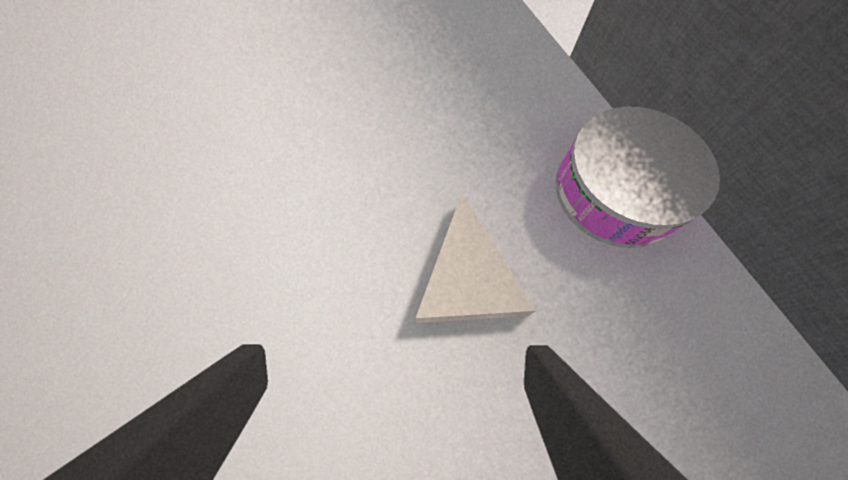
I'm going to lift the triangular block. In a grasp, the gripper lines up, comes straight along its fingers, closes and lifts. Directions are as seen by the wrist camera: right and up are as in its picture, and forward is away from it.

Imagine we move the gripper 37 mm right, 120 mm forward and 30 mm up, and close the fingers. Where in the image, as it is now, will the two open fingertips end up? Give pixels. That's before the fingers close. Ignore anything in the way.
[417, 244] and [529, 245]

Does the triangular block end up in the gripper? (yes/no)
no

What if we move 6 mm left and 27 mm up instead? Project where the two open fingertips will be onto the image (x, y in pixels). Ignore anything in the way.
[243, 262] and [500, 263]

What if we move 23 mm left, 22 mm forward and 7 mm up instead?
[224, 319] and [432, 319]

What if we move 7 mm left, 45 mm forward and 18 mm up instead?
[299, 278] and [473, 279]

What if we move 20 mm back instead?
[223, 400] and [552, 401]

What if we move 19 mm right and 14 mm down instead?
[339, 421] and [597, 422]

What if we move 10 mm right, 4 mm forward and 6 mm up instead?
[308, 340] and [555, 341]

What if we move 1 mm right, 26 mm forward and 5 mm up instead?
[305, 323] and [507, 324]

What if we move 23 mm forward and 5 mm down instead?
[298, 355] and [504, 355]
